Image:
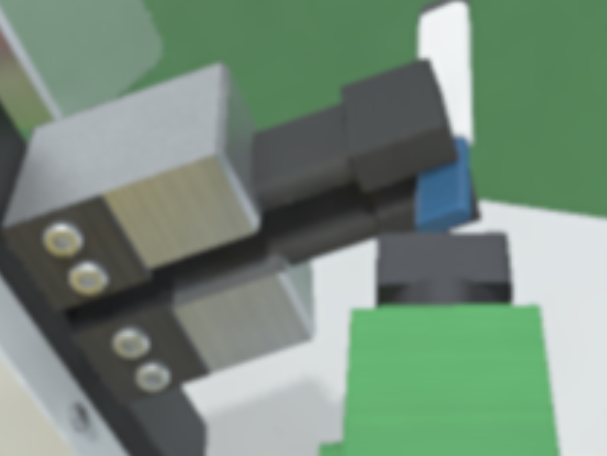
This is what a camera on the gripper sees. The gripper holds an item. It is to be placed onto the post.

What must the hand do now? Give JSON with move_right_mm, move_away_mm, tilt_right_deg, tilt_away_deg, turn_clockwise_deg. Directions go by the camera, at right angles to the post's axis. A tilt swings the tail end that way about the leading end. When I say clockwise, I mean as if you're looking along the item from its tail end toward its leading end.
{"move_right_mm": 0.1, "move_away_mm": 0.0, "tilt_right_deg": -1, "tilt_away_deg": 1, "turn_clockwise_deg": -24}
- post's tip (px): [443, 223]
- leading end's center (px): [442, 265]
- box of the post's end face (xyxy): [416, 209, 470, 236]
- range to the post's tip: 17.4 cm
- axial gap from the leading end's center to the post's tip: 10 mm
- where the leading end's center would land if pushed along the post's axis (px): [442, 222]
